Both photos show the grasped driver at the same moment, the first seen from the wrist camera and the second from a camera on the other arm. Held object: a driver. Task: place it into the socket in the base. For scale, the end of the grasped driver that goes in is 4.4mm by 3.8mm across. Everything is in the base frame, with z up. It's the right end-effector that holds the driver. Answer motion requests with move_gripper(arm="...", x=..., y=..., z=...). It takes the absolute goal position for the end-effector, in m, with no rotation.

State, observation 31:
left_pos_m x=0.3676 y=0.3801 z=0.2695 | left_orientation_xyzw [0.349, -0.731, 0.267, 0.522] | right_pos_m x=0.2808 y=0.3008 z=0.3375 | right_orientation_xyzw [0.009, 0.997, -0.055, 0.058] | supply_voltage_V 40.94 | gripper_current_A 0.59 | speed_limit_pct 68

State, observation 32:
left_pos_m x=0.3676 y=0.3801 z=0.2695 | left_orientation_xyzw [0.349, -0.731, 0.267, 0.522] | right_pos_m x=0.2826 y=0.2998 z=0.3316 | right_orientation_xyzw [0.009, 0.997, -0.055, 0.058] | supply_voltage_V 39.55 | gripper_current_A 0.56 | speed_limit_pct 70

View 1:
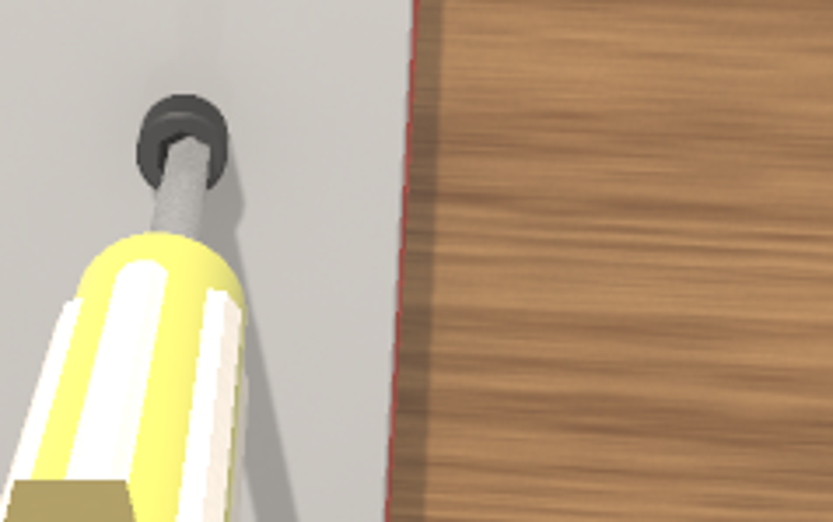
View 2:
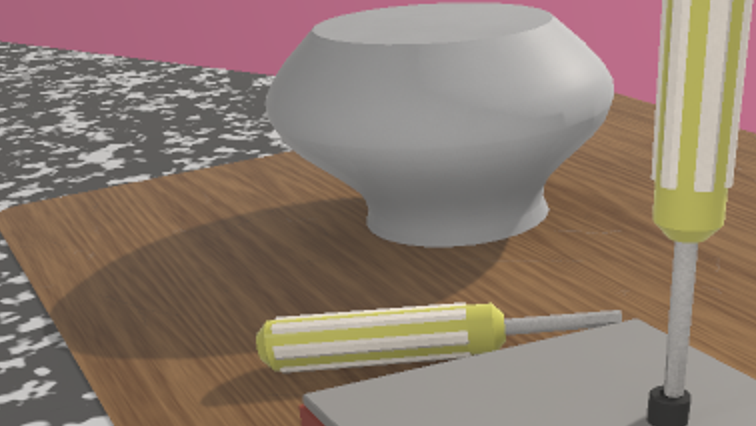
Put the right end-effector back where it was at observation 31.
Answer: move_gripper(arm="right", x=0.2808, y=0.3008, z=0.3375)
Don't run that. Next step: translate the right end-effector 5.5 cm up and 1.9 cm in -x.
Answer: move_gripper(arm="right", x=0.2636, y=0.2998, z=0.3866)
